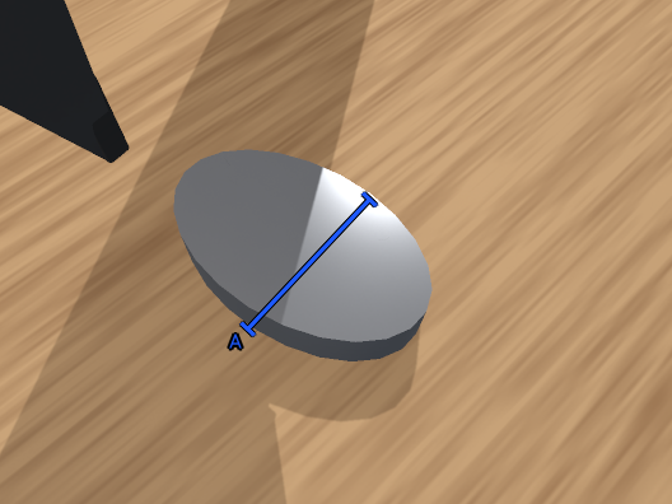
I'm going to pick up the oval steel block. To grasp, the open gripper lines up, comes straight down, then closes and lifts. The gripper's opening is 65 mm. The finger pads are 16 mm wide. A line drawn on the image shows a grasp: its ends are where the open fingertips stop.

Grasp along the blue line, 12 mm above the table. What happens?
It's held firmly, and lifts cleanly.
